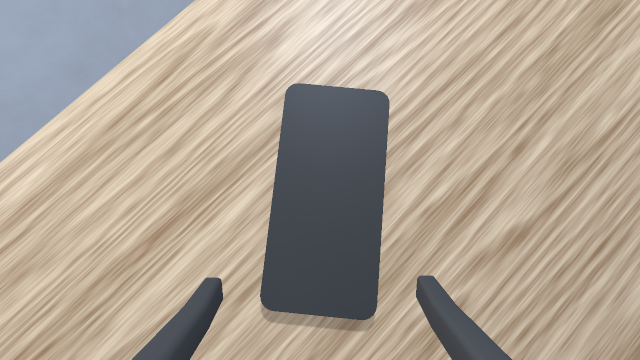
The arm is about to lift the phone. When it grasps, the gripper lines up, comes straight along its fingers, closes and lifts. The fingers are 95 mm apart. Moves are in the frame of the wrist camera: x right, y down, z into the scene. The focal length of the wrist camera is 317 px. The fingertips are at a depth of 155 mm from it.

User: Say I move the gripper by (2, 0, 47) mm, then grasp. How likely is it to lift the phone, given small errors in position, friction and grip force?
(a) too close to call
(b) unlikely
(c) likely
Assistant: c

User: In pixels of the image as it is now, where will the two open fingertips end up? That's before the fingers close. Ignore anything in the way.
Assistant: (248, 263) and (398, 262)

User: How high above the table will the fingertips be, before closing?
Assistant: 8 mm

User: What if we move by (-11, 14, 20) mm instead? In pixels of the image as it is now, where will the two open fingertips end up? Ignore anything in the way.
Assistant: (214, 302) and (386, 300)

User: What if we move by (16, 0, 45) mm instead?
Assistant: (269, 264) and (420, 263)
